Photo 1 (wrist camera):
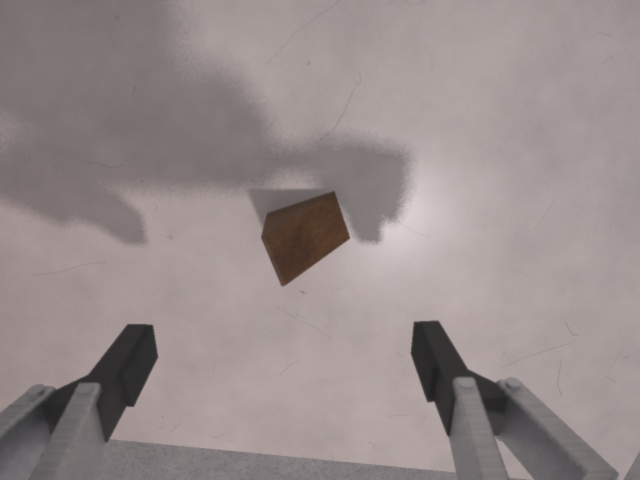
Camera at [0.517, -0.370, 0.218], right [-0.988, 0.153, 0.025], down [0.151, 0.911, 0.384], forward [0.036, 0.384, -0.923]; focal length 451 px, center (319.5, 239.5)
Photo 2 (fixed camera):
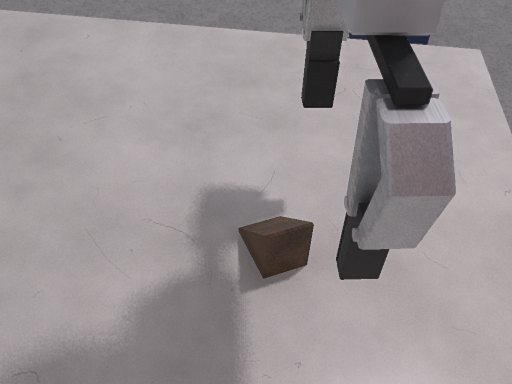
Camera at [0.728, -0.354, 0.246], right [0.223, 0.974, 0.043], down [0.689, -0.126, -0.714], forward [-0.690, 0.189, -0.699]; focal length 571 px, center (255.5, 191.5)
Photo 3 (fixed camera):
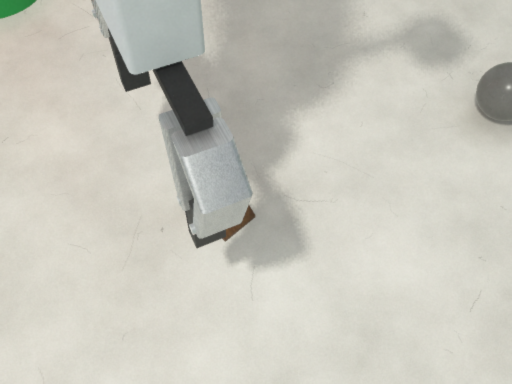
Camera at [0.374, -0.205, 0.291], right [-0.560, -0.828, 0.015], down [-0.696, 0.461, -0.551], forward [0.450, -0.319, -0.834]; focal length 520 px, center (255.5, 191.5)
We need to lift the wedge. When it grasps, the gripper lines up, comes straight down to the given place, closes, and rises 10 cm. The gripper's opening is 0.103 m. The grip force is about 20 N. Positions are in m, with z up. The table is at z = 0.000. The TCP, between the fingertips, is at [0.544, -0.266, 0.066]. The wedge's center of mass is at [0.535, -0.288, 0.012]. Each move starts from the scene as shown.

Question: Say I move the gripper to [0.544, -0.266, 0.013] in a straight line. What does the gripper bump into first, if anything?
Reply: Nothing

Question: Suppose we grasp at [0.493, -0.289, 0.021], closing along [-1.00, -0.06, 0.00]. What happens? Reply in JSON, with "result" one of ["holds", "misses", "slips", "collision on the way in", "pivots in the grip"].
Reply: {"result": "collision on the way in"}

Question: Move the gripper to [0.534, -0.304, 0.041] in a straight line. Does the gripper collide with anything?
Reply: No.
